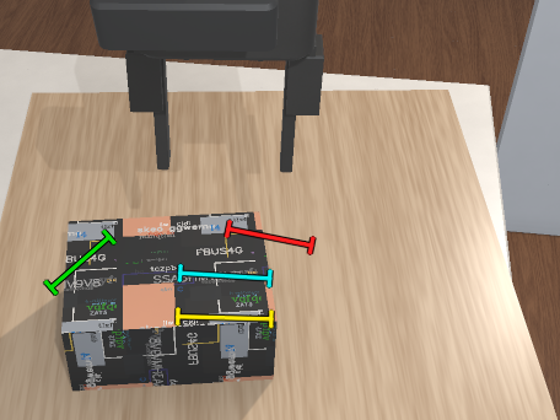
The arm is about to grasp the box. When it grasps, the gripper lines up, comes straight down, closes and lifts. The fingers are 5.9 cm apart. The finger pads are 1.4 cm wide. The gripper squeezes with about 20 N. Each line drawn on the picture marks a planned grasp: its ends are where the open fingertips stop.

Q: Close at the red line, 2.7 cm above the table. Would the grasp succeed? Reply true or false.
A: false
